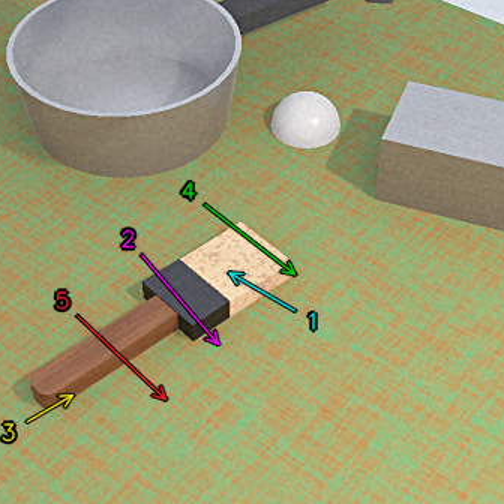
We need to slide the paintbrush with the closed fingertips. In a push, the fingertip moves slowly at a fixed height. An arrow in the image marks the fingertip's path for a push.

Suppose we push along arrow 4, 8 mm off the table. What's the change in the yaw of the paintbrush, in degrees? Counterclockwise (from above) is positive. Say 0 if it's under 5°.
-33
